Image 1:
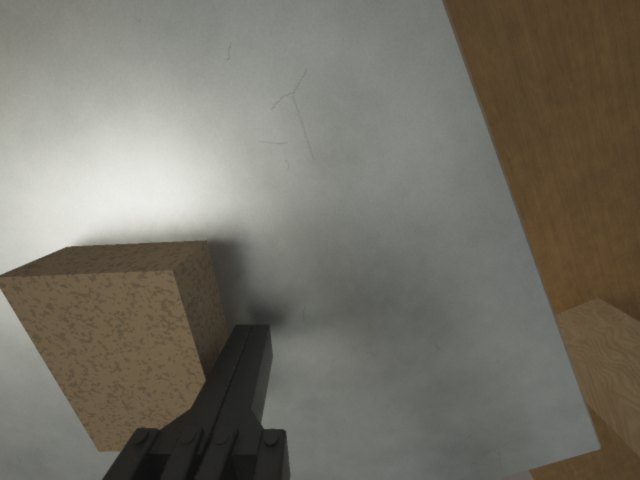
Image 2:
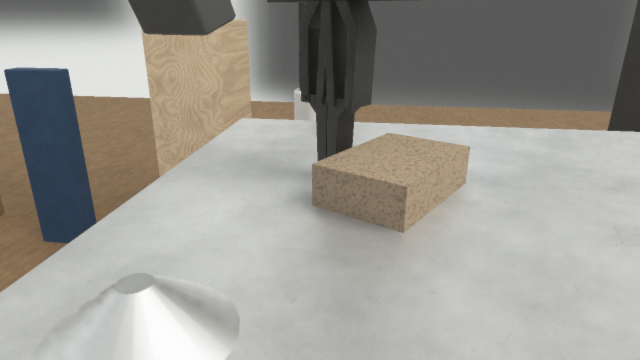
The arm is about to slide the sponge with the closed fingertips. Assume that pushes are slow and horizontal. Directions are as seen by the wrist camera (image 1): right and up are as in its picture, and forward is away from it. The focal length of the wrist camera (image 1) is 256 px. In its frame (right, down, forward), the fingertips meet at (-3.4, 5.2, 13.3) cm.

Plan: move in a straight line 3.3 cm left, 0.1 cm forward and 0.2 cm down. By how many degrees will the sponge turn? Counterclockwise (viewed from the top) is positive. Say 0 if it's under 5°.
0

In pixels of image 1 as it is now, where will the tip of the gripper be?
(193, 343)

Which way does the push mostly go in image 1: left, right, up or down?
left

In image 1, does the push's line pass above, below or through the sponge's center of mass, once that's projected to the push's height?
Through it

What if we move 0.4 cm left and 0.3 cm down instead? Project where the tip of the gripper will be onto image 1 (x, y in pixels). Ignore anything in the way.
(246, 346)
